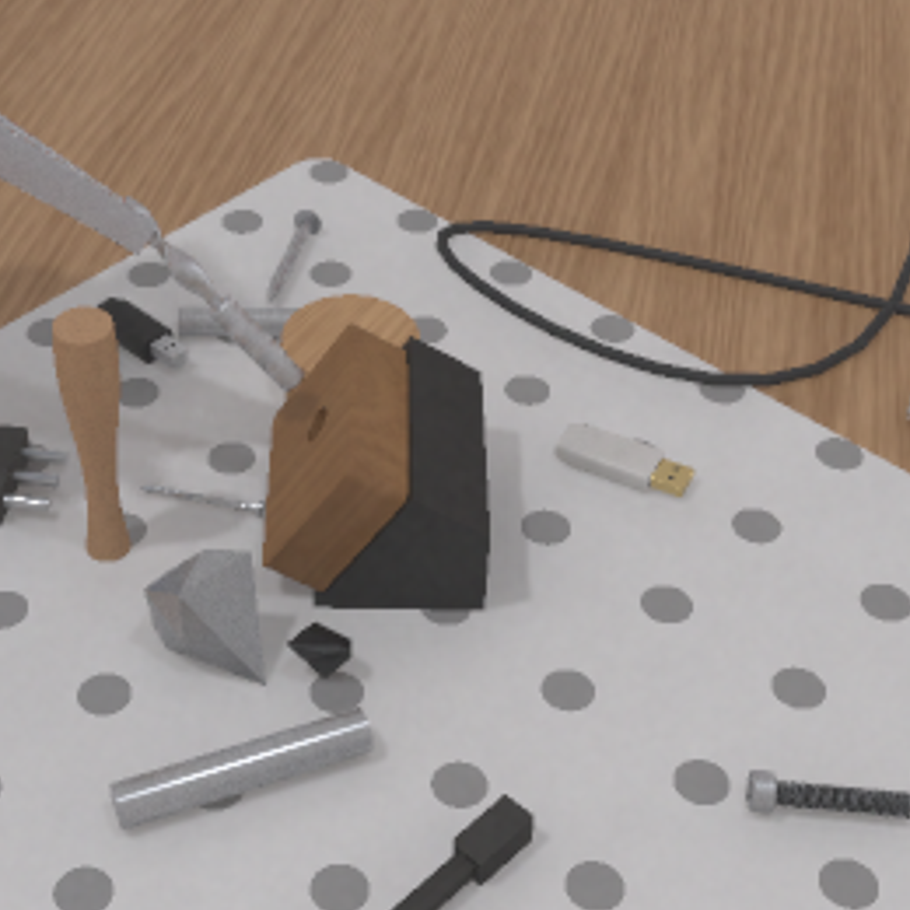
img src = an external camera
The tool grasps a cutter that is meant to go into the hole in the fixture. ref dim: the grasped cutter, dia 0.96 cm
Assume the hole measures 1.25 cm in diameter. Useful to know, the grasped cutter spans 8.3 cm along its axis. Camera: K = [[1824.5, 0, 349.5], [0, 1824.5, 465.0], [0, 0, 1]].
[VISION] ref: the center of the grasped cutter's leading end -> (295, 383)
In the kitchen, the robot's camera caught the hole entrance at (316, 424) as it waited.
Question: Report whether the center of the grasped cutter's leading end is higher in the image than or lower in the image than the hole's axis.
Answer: Higher

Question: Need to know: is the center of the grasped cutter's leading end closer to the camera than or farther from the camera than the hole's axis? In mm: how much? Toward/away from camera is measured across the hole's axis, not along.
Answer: Can't tell exactly from this view: probably between 2.0 mm farther and 17.0 mm farther. A closer look or another angle would help.
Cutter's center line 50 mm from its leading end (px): (192, 277)
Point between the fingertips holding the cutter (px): (144, 235)
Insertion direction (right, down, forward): [0.84, 0.41, 0.35]
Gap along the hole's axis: 11.3 mm
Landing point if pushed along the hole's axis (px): (324, 397)
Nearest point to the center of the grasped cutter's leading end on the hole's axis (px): (287, 410)
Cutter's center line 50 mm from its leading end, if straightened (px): (163, 317)
